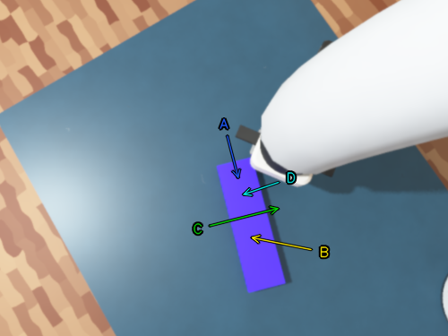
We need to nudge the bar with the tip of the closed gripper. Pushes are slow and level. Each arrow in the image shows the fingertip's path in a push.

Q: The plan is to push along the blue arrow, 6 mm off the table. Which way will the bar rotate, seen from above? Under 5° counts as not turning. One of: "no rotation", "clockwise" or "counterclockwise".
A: no rotation
